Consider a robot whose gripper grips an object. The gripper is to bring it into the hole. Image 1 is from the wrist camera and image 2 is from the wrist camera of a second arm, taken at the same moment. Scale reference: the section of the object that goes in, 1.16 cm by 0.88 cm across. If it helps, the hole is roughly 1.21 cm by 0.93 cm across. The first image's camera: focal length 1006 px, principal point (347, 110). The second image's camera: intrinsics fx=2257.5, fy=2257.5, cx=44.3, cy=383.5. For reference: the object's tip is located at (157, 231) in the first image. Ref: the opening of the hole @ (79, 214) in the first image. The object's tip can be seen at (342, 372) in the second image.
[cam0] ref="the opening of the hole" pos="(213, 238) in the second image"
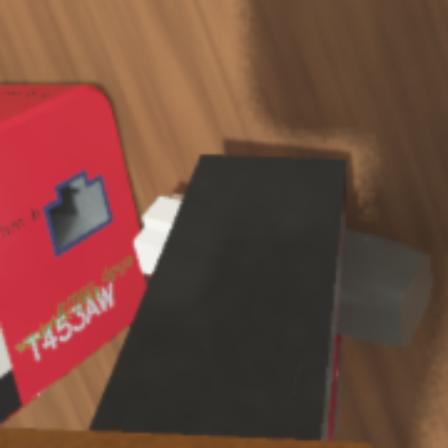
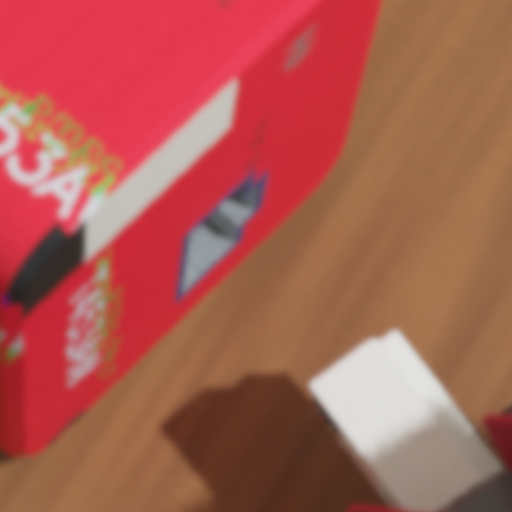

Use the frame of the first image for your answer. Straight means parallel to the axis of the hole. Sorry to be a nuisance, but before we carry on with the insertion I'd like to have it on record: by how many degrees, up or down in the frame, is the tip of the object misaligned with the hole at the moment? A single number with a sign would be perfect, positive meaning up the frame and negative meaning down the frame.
+7°
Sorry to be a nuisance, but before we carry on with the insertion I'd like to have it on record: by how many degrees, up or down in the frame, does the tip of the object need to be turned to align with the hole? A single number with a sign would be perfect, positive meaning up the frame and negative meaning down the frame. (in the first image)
-7°
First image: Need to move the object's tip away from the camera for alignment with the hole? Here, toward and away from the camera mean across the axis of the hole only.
no
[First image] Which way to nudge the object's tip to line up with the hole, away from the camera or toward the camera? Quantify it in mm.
0.8 mm toward
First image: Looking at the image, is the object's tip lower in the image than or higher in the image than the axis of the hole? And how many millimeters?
1.5 mm lower
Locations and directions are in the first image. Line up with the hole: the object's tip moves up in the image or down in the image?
up
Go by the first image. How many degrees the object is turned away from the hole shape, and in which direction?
15° counterclockwise
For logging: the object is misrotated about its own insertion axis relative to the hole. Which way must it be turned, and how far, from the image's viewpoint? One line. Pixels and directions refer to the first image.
clockwise 15 degrees
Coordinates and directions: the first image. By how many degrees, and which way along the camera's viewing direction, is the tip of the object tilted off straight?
9° toward the camera
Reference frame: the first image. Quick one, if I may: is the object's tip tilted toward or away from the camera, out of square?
Toward
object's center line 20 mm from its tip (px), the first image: (267, 260)
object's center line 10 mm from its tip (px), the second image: (413, 465)
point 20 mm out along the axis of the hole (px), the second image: (386, 385)
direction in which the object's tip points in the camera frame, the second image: [-0.57, -0.79, 0.24]
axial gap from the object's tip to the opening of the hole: 16.5 mm
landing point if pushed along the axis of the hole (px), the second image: (200, 250)
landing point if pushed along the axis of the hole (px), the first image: (81, 223)
